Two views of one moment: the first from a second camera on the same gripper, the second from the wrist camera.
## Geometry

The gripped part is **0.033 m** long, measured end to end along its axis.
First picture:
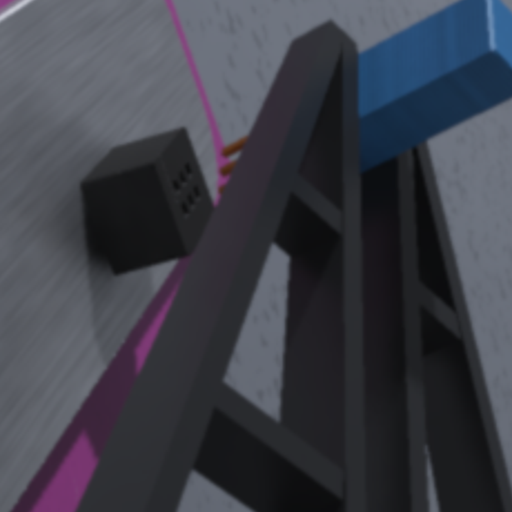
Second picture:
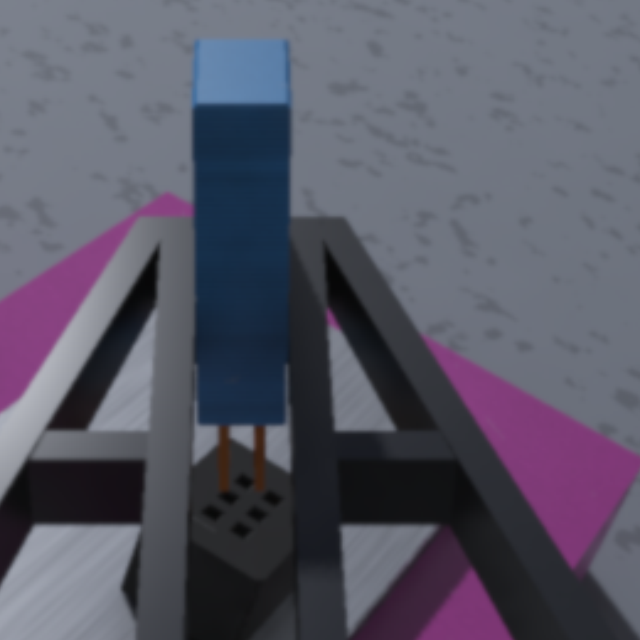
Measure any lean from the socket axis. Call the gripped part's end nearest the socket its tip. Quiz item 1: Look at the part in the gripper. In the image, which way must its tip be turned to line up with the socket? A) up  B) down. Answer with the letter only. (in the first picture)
A
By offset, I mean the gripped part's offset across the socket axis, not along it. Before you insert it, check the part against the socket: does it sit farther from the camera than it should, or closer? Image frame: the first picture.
Closer
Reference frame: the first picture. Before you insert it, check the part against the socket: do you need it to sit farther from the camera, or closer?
Farther
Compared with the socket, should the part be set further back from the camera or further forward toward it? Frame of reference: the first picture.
Further back
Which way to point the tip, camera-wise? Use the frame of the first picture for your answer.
Toward the camera.
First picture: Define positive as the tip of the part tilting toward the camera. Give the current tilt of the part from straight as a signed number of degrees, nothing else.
-13.3
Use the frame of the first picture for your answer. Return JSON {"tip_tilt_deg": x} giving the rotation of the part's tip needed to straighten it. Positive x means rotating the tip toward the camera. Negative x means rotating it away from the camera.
{"tip_tilt_deg": 13.3}
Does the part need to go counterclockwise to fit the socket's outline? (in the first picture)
No
